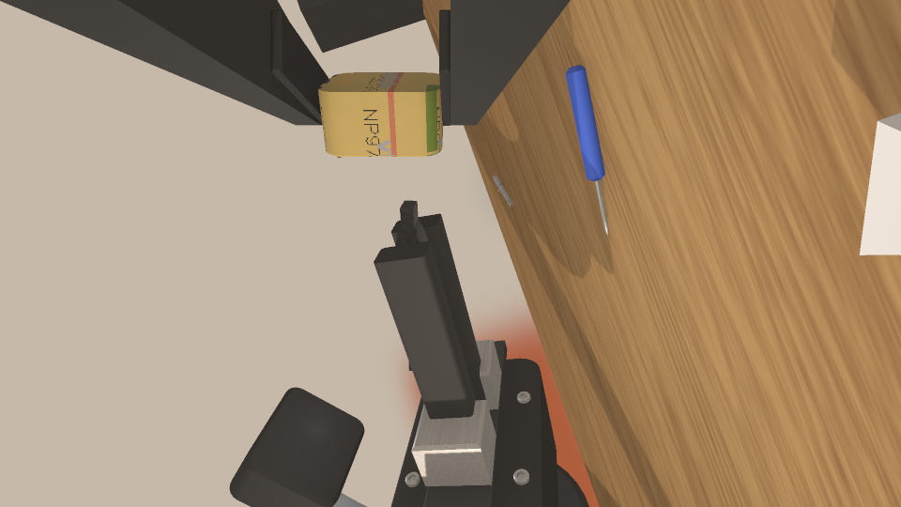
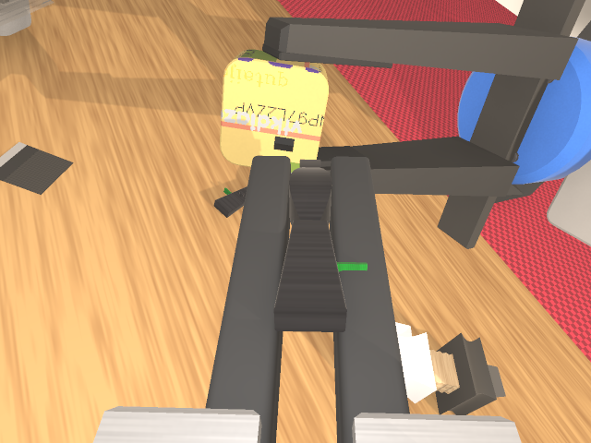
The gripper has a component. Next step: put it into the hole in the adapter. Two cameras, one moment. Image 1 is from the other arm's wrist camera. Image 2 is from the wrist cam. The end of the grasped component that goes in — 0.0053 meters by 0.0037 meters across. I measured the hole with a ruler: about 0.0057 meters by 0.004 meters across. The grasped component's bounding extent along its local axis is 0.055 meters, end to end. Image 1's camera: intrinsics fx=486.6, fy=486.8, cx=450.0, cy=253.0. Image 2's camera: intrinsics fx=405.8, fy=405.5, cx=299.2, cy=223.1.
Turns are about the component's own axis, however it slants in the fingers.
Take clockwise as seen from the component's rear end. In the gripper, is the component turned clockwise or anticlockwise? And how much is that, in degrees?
0°
